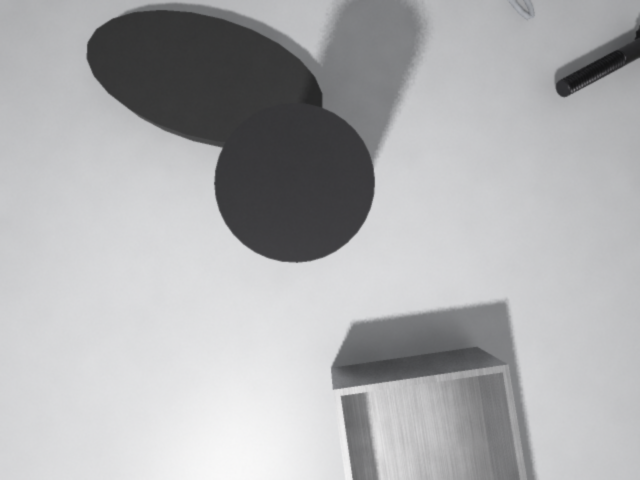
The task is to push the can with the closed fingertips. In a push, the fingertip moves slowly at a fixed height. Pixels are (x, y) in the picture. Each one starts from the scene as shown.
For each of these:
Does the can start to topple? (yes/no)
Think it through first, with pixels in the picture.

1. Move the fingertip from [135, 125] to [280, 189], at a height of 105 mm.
Center of mass: [303, 207]
The push is 105 mm up, and the edge of the base is 26 mm past the center of mass.
Tipping takes table friction over about 0.2, and most tables have more.
Answer: yes

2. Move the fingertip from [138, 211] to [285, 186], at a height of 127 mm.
Center of mass: [303, 207]
The push is 127 mm up, and the edge of the base is 26 mm past the center of mass.
Tipping takes table friction over about 0.2, and most tables have more.
Answer: yes
